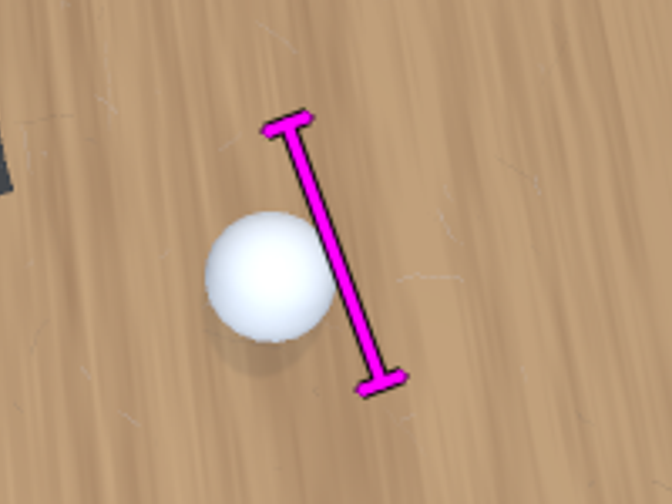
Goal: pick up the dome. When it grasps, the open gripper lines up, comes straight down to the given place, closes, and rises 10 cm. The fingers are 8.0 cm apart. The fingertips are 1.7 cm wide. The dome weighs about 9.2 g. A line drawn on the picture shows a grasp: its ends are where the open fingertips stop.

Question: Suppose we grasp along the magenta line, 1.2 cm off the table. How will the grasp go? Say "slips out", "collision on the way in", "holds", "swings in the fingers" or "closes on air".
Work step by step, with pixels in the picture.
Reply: Open fingertips: [287, 124] and [381, 383]
Way in: clear.
The fingers overlap it by 0.5 cm from their tips.
They meet a corner or a slope.
That's too steep for friction to hold.
Answer: slips out
